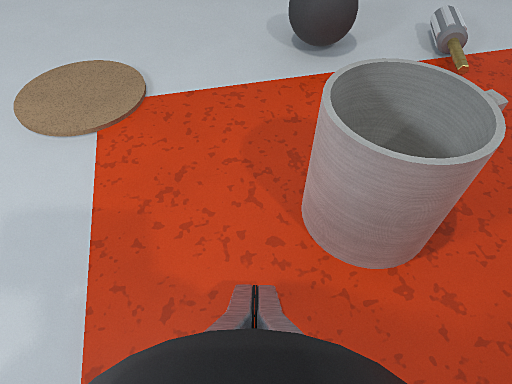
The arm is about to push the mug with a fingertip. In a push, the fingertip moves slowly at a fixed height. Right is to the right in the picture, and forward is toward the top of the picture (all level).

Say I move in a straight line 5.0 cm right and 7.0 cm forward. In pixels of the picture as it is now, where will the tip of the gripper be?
(337, 187)

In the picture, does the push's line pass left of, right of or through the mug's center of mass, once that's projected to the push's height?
Left of it

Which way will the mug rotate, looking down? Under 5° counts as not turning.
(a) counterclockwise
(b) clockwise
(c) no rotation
b
